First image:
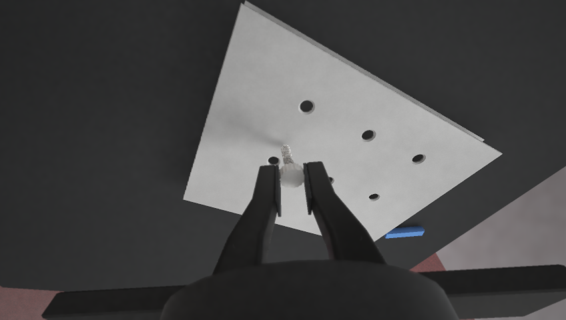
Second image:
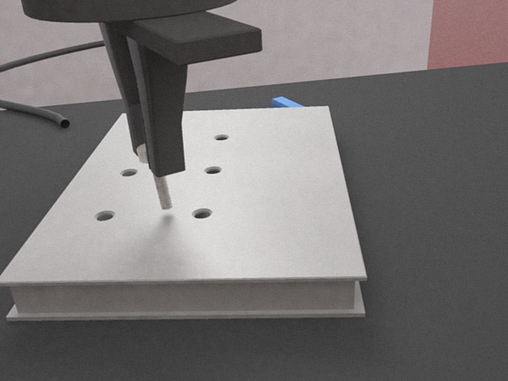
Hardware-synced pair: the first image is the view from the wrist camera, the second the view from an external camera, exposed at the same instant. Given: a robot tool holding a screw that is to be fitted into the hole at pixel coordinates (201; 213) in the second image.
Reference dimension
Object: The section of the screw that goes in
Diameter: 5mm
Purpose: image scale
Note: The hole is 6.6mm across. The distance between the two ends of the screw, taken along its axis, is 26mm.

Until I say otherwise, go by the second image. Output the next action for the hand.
Tilt the screw's rear end 5.1° right and 4.6° towards the camera, pivoting on its tip. Shift the screw 13.3 mm right and 3.9 mm towards the camera. Then push it straight in.
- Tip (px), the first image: [285, 148]
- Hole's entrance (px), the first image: [273, 161]
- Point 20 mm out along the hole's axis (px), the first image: [272, 186]
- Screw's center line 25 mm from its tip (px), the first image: [292, 177]
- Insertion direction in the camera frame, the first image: [-0.02, -0.64, 0.77]
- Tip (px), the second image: [167, 207]
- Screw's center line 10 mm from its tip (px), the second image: [161, 184]
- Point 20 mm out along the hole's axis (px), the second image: [196, 168]
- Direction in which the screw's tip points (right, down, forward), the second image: [0.16, 0.90, 0.40]
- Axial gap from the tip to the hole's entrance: 2.6 mm
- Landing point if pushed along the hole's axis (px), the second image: [168, 213]
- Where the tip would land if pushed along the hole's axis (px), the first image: [285, 145]
